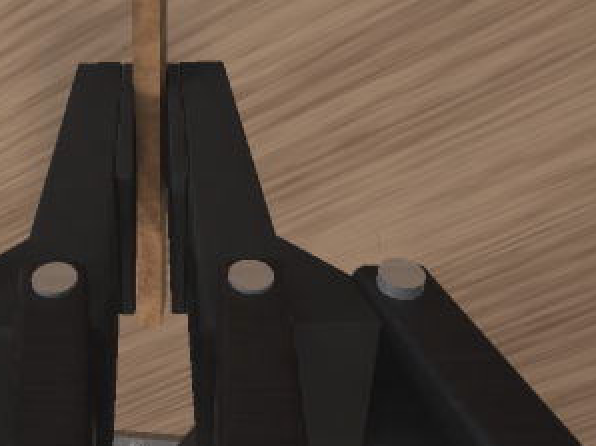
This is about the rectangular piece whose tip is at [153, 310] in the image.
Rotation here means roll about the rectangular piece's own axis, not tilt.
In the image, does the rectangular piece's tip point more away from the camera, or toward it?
Away
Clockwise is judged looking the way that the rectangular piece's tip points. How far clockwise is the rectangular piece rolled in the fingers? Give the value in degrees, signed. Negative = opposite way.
9
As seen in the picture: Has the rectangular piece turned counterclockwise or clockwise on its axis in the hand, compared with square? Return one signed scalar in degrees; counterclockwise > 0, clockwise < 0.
-9
